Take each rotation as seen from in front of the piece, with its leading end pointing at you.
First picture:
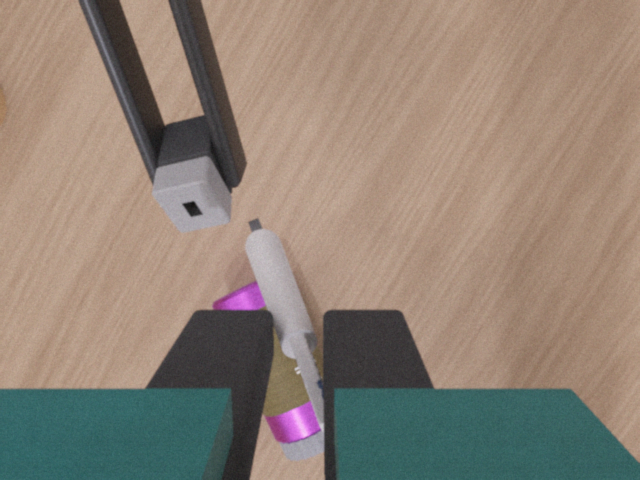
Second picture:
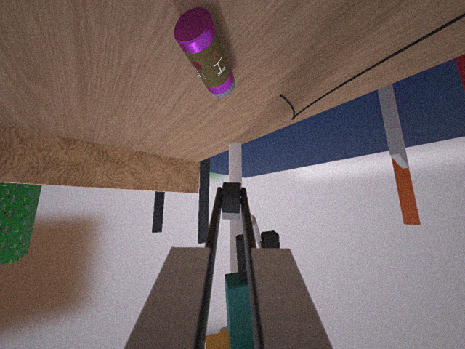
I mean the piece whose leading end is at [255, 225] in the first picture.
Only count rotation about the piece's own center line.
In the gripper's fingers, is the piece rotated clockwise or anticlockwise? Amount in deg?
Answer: clockwise, 11 deg
